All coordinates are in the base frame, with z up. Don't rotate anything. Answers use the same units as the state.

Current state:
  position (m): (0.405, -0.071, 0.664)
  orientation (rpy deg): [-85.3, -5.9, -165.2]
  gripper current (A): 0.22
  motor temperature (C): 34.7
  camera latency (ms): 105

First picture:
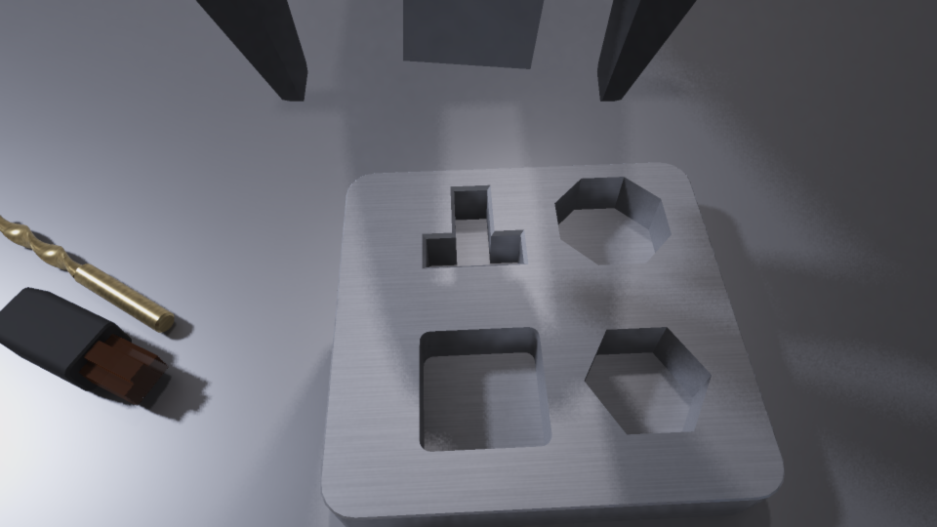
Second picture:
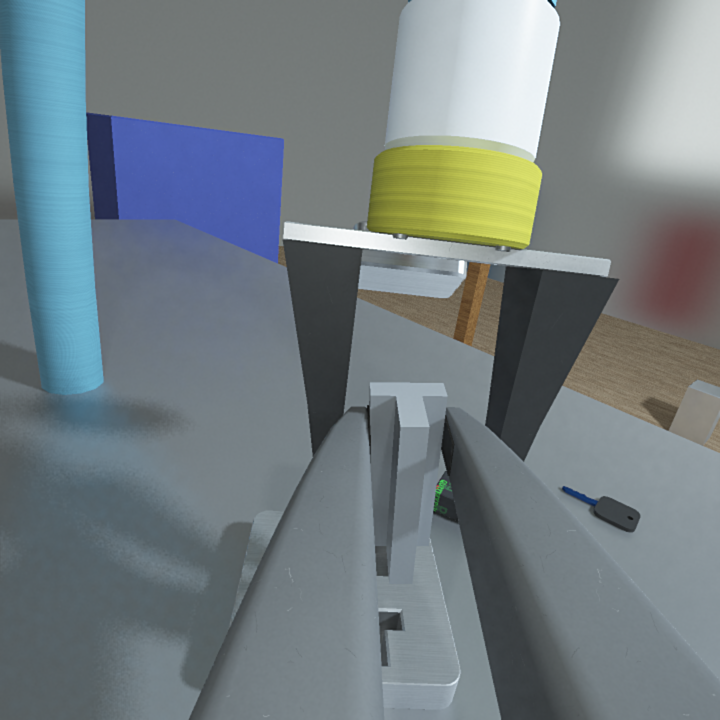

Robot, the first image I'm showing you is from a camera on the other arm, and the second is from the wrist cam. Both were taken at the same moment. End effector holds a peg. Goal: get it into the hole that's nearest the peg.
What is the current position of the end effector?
(0.405, -0.071, 0.664)
